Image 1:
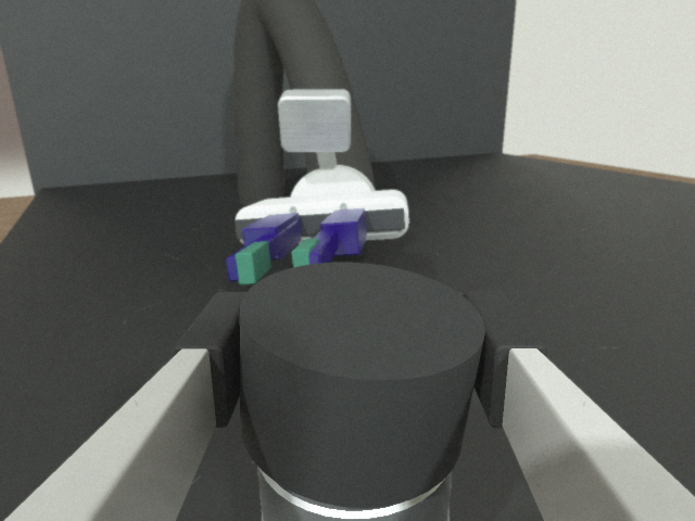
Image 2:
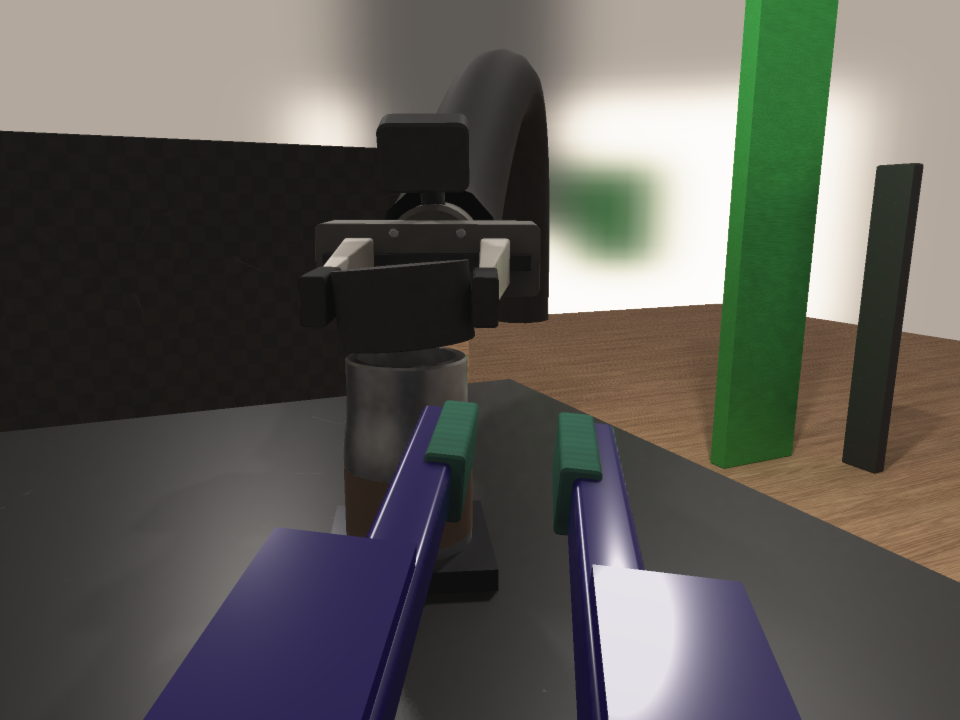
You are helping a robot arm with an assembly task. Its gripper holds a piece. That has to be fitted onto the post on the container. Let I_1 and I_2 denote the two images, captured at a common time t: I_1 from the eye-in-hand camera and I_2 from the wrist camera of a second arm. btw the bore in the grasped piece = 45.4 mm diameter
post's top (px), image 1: [354, 435]
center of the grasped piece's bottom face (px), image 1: [351, 417]
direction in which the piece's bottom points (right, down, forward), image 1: [-0.08, 0.93, 0.37]
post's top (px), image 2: [406, 355]
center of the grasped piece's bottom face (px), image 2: [408, 342]
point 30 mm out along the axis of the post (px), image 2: [405, 272]
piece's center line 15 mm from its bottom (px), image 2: [403, 300]
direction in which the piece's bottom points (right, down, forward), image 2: [0.08, 0.98, 0.17]
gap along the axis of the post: 0.0050 m
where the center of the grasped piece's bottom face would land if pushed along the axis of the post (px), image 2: [408, 355]
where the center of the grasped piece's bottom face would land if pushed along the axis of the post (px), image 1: [351, 435]
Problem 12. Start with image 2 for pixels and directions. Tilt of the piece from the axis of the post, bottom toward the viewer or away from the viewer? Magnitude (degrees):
3 degrees toward
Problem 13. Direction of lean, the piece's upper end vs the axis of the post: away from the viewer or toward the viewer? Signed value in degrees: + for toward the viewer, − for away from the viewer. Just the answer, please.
-3
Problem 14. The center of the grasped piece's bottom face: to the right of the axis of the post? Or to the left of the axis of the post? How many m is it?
0.0006 m right
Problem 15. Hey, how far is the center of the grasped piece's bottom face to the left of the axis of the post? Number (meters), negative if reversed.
-0.0006
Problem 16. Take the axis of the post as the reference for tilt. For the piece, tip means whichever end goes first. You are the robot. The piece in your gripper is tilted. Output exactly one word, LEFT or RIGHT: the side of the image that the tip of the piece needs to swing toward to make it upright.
LEFT
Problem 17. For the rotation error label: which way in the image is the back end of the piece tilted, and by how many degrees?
Left, 5°
